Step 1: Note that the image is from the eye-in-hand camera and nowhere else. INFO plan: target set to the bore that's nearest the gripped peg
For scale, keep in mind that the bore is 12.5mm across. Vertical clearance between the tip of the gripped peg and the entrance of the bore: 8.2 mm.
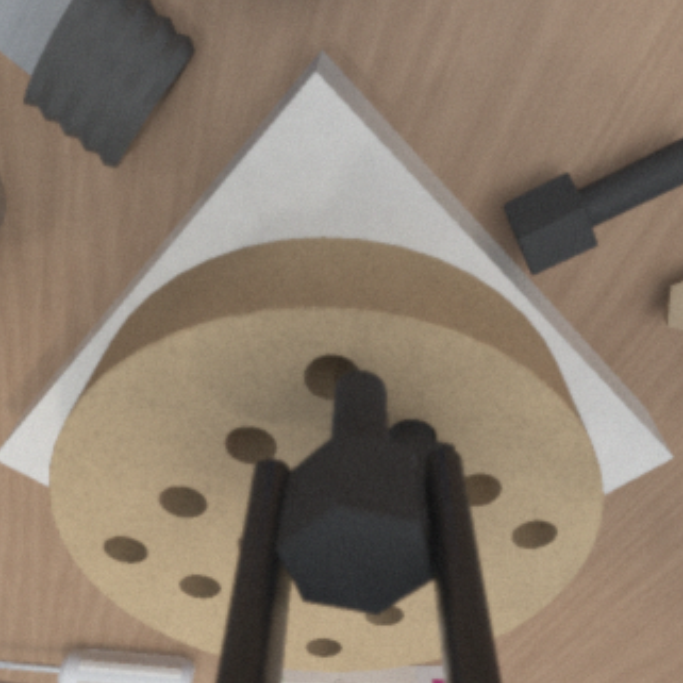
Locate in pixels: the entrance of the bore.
(332, 378)
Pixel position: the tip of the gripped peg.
(360, 389)
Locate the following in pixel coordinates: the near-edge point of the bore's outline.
(332, 354)
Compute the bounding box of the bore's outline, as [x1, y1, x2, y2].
[303, 354, 360, 400]
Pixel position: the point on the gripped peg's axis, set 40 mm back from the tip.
(358, 533)
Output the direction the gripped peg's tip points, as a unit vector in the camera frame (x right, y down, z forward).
[0.01, -0.57, 0.82]
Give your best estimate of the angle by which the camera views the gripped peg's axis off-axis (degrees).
32°
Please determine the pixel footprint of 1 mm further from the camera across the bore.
3.7
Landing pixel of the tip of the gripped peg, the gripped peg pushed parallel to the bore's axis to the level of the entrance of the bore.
(360, 365)
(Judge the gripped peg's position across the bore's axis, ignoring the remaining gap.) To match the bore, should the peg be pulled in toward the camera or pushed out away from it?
Pushed out
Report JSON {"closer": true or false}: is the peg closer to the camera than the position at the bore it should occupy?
{"closer": true}
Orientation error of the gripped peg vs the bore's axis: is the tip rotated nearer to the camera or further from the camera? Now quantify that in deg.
further, 6°
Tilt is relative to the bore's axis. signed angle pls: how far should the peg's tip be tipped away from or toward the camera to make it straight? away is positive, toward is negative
-6°
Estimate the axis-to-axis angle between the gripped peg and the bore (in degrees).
6°
